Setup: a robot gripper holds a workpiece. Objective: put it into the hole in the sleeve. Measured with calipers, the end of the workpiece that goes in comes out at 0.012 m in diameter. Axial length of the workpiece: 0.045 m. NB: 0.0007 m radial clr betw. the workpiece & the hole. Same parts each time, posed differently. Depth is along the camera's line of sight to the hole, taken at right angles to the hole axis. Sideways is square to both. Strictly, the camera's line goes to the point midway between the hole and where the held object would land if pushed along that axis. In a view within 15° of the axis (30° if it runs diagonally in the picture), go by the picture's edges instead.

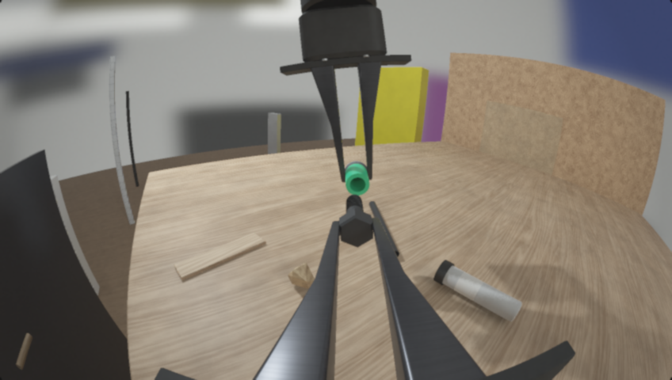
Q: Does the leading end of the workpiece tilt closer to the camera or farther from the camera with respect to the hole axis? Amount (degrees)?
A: Farther, 4°
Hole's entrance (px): [357, 184]
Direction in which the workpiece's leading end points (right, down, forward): [0.04, -0.34, 0.94]

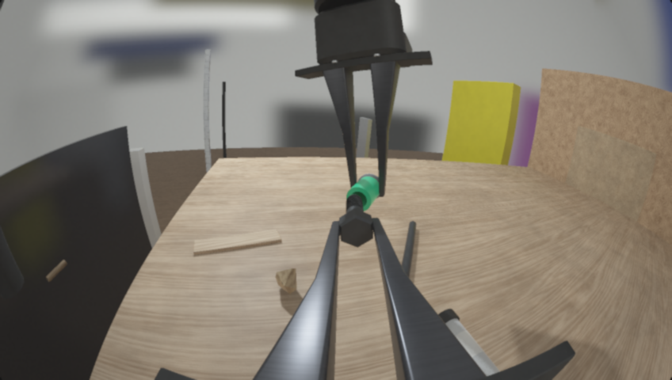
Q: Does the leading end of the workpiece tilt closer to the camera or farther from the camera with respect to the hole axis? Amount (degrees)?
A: Farther, 16°
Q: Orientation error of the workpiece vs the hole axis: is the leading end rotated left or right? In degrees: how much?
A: Left, 17°
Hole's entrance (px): [358, 199]
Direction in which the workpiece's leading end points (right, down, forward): [0.04, -0.34, 0.94]

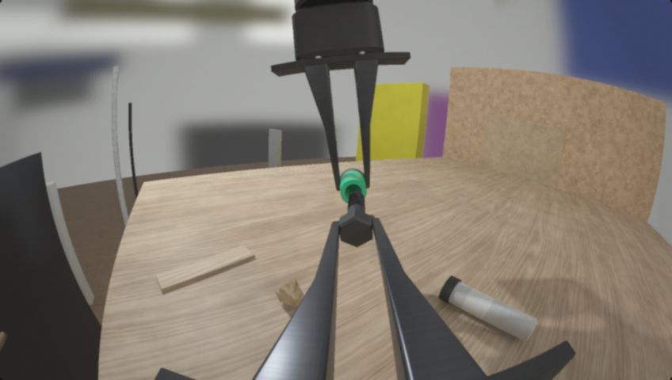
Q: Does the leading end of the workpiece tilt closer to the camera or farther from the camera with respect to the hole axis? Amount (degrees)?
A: Closer, 4°
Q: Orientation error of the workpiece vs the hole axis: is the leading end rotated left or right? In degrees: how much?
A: Right, 3°
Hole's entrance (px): [353, 192]
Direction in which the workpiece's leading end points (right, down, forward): [0.08, -0.41, 0.91]

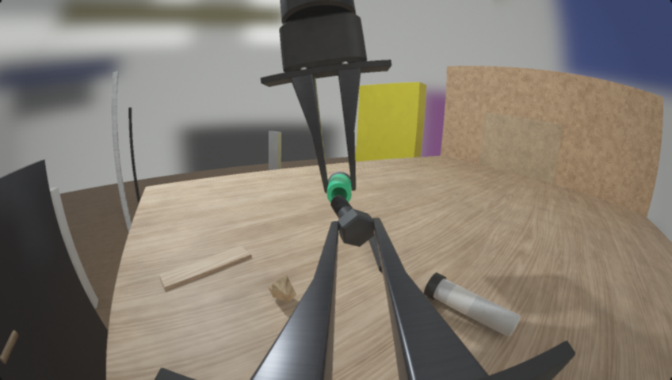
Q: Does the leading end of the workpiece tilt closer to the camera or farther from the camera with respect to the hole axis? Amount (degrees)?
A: Farther, 1°
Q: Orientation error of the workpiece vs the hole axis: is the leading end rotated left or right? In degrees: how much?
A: Left, 17°
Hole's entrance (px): [339, 194]
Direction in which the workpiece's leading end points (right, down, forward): [-0.26, -0.33, 0.91]

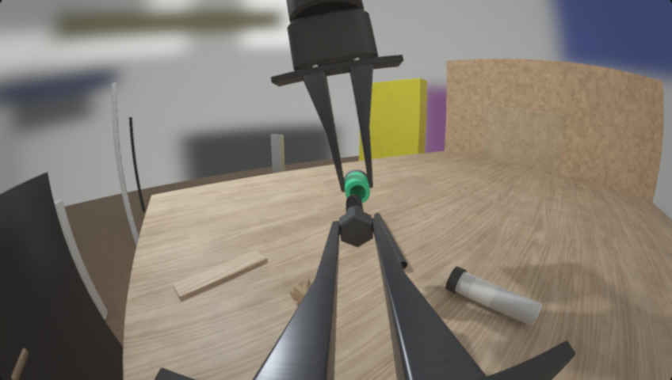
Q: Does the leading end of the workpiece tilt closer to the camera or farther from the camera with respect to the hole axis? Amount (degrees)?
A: 0°
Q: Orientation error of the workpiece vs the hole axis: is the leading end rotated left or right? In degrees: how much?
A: 0°
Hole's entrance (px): [357, 192]
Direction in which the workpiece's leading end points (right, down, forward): [0.03, -0.34, 0.94]

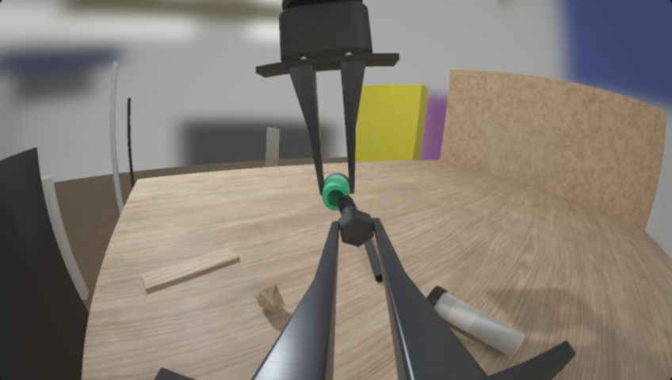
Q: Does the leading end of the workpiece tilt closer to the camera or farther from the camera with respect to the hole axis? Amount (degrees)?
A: Farther, 1°
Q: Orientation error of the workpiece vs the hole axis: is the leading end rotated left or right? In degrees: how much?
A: Left, 9°
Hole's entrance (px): [335, 198]
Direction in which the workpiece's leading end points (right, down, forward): [-0.13, -0.33, 0.94]

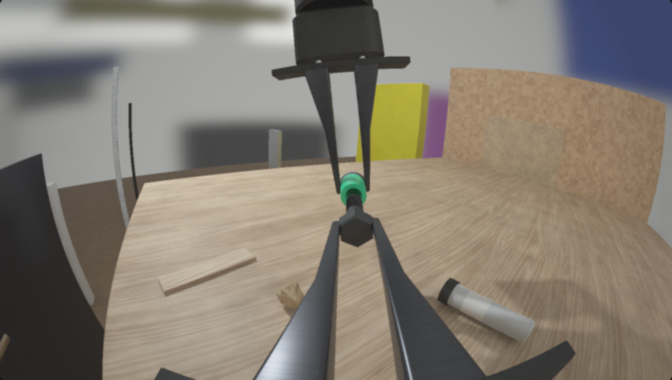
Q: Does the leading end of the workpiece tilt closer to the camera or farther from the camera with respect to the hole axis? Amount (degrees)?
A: 0°
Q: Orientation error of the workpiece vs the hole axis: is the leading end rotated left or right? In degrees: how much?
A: 0°
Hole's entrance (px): [353, 196]
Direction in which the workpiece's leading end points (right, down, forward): [0.04, -0.34, 0.94]

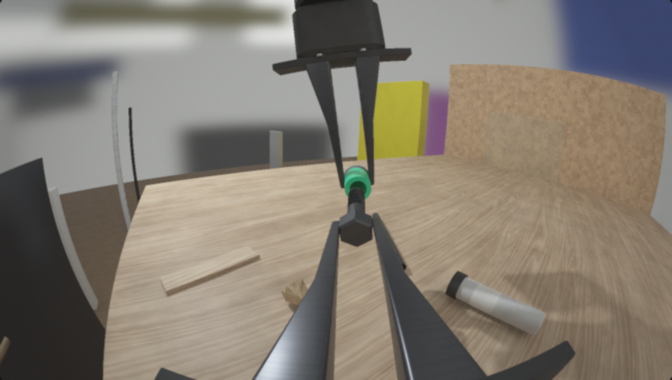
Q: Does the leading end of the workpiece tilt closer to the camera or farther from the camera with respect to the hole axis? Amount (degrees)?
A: Closer, 9°
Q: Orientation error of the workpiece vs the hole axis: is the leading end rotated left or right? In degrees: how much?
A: Right, 4°
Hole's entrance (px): [358, 189]
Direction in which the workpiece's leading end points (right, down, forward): [0.08, -0.49, 0.87]
